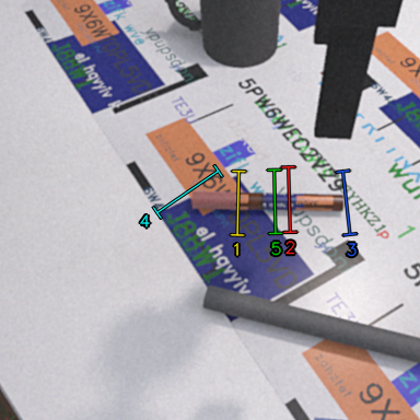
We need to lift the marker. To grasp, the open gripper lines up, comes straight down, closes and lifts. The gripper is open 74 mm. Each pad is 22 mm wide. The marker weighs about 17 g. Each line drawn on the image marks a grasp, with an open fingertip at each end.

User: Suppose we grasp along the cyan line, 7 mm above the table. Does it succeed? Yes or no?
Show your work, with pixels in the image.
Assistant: Open fingertips: (157, 212) and (218, 171)
Way in: clear.
The fingers overlap it by 9 mm from their tips.
They only catch its edge, so the first finger pushes it aside.
Answer: No
